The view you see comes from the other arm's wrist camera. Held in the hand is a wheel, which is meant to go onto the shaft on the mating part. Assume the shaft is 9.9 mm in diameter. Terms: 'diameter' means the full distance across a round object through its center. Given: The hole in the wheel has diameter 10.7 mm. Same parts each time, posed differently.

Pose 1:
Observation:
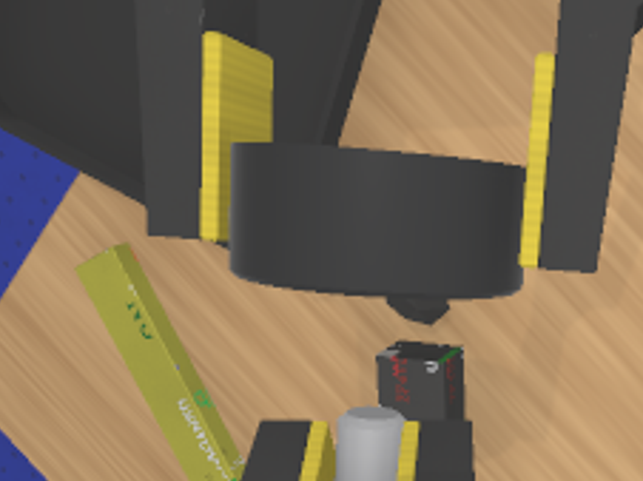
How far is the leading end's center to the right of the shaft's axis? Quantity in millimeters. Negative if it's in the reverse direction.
0.0
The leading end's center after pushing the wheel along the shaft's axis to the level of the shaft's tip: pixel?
(372, 412)
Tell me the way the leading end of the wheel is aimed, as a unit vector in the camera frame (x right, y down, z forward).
[-0.08, 0.98, 0.17]

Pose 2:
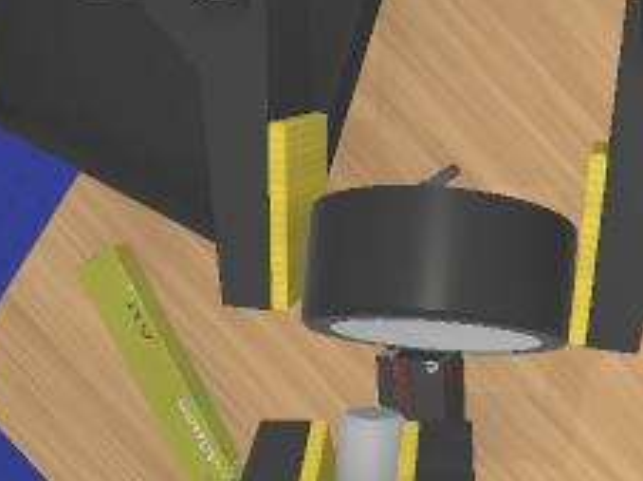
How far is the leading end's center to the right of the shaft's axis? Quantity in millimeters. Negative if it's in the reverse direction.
8.7
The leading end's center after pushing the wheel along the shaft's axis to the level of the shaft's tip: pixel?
(432, 406)
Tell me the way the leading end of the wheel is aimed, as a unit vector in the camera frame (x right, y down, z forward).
[-0.06, 0.99, -0.12]

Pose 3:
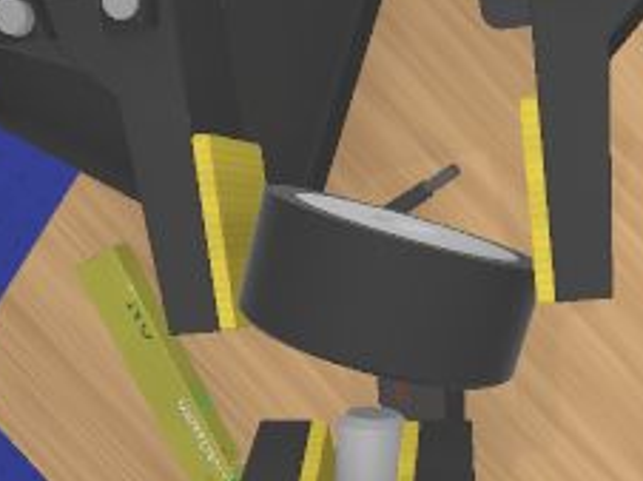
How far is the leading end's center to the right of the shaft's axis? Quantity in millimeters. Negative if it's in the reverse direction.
0.4
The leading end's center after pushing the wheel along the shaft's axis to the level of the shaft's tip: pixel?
(375, 409)
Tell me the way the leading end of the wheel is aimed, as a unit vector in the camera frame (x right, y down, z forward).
[-0.29, 0.94, 0.20]

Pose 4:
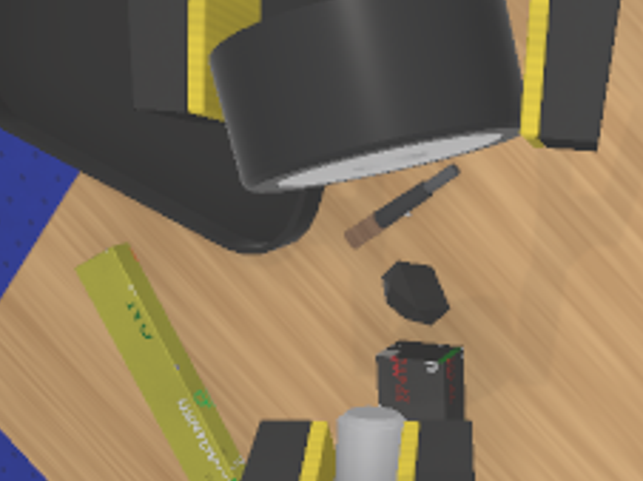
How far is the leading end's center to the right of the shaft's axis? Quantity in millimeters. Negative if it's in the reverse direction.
0.8
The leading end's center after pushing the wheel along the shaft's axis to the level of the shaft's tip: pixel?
(378, 410)
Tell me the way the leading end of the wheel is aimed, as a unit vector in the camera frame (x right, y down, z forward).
[0.22, 0.96, 0.16]

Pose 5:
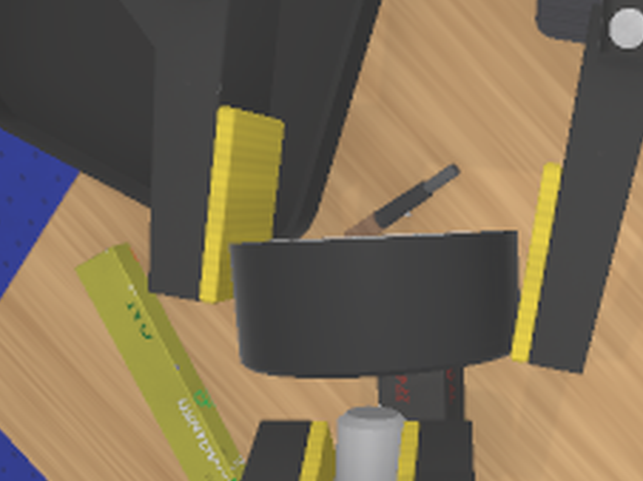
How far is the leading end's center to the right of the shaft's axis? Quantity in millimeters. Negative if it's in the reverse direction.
1.3
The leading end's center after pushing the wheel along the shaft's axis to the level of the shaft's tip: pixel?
(381, 408)
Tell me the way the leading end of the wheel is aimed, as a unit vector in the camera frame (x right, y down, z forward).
[0.04, 0.99, 0.15]

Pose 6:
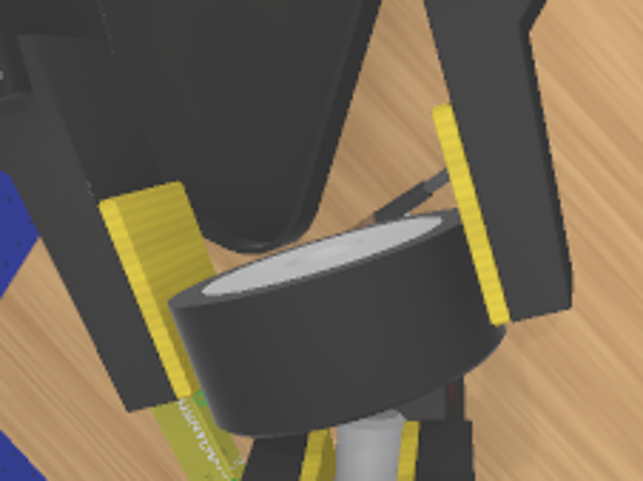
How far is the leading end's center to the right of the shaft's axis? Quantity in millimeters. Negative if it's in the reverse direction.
-1.4
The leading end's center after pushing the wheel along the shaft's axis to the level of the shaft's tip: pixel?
(362, 423)
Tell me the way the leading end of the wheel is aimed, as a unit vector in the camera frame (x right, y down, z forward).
[0.26, 0.92, 0.28]

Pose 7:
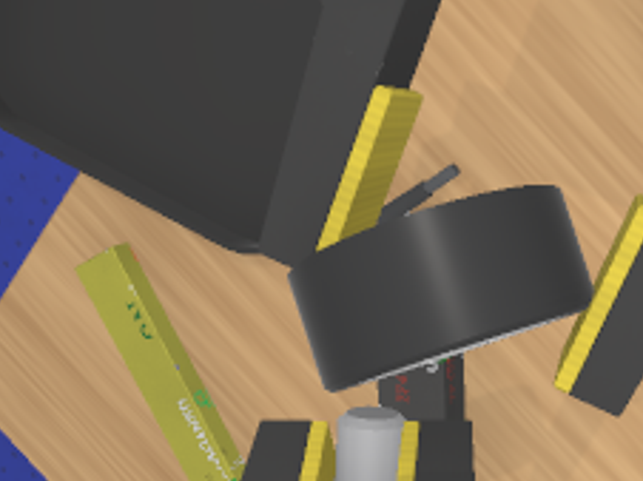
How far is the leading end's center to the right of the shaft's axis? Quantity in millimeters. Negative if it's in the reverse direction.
12.4
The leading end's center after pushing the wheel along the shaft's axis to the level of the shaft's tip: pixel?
(459, 419)
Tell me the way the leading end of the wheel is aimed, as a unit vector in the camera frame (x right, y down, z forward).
[0.31, 0.95, 0.00]

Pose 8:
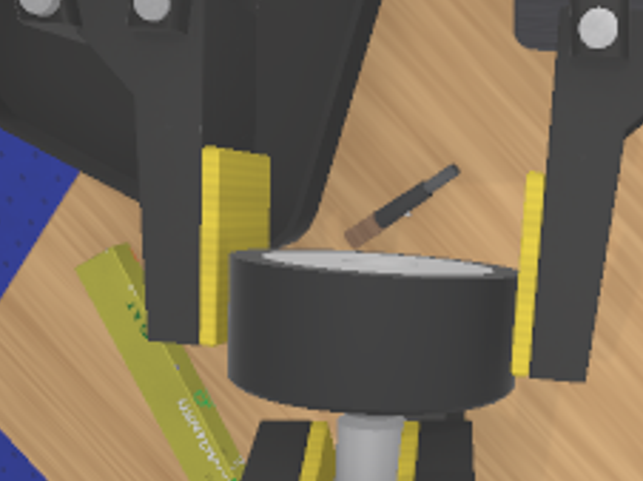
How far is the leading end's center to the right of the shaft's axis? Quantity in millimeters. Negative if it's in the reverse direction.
0.0
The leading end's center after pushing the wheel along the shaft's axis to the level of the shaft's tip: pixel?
(373, 412)
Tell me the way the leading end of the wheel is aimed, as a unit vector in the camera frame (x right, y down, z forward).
[-0.08, 0.98, 0.17]
